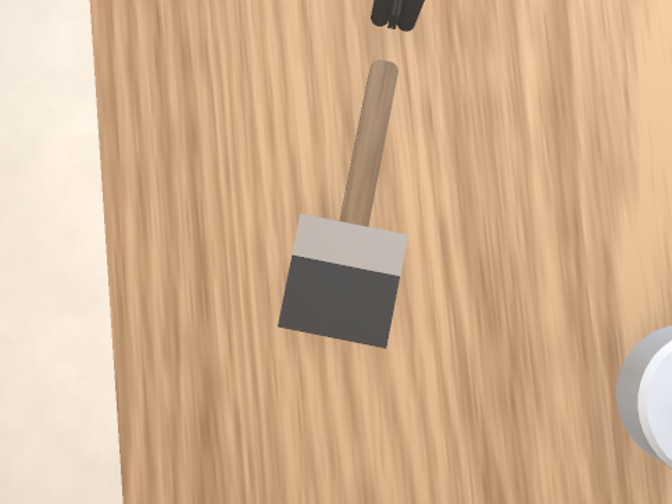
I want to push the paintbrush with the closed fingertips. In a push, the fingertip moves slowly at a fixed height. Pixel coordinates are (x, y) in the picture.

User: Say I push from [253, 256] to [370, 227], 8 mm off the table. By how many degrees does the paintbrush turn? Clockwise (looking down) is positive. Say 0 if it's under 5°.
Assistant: 0
